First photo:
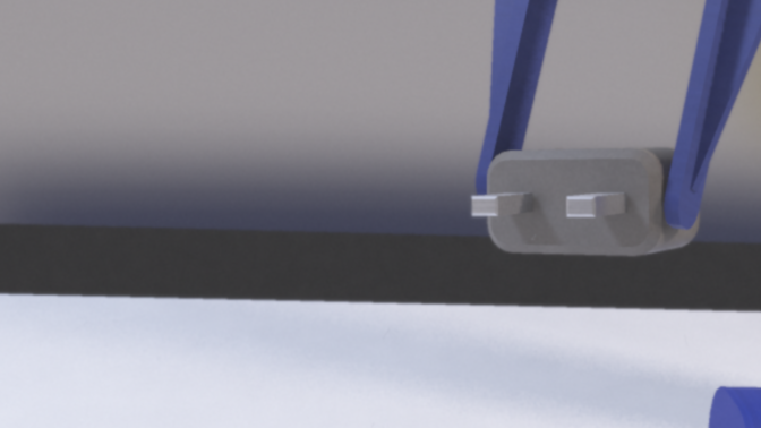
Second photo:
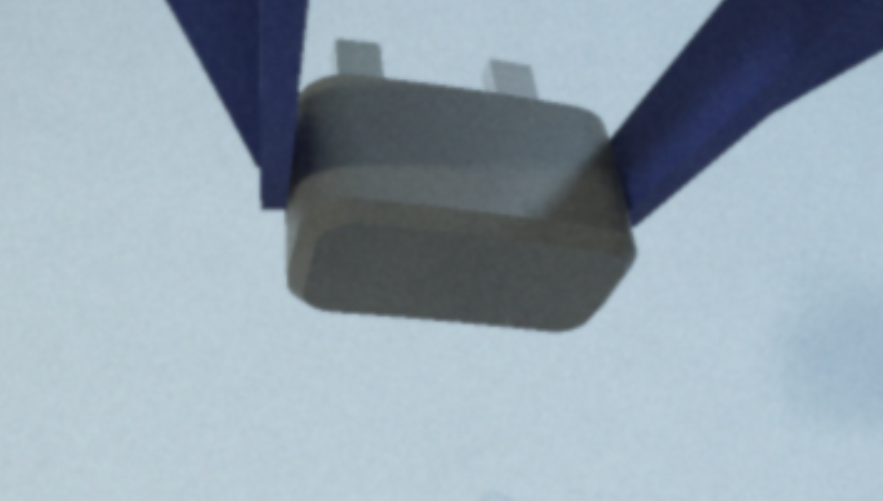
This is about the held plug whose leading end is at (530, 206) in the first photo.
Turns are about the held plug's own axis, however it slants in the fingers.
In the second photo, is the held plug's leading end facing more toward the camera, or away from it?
Away

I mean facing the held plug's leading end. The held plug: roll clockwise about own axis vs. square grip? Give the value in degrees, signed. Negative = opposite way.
-6.0

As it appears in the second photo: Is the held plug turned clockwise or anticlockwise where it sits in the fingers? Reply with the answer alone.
Clockwise

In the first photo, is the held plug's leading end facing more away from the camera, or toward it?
Toward
